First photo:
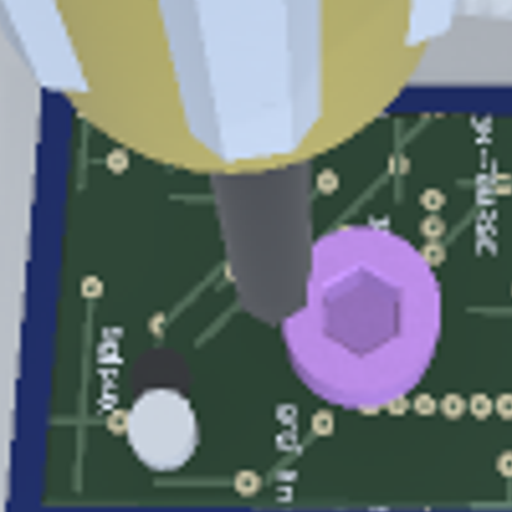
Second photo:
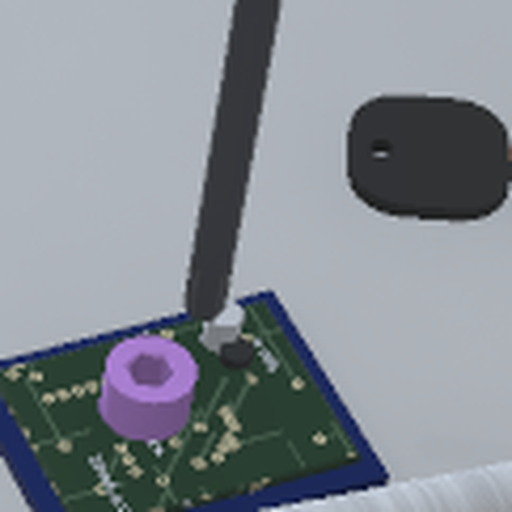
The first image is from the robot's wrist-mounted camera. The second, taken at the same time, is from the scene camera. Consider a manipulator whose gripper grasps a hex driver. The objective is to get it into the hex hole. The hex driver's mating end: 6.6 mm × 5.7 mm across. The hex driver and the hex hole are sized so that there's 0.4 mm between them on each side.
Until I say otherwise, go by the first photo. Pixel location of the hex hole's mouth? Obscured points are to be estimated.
(361, 308)
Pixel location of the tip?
(274, 287)
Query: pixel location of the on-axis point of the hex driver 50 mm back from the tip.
(256, 144)
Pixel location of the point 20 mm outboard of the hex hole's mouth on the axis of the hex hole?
(365, 260)
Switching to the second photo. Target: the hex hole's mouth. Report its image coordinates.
(151, 369)
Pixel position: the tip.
(203, 309)
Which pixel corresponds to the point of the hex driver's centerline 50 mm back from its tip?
(248, 58)
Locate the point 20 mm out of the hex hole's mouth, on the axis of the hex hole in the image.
(167, 279)
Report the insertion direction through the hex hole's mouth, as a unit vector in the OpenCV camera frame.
[-0.01, 0.57, 0.82]
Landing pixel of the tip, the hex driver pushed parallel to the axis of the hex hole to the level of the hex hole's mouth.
(194, 356)
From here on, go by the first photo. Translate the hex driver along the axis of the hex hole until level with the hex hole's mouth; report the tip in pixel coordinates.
(276, 311)
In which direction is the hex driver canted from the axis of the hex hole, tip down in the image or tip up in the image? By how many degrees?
up, 1 degree
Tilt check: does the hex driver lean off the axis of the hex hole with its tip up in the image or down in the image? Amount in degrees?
up, 1 degree
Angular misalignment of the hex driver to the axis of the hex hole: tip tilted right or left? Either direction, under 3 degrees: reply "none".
none
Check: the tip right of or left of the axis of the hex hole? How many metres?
left, 0.008 m
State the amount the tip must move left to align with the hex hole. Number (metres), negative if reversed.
-0.008
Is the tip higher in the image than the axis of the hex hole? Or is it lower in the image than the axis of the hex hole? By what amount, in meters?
0.000 m
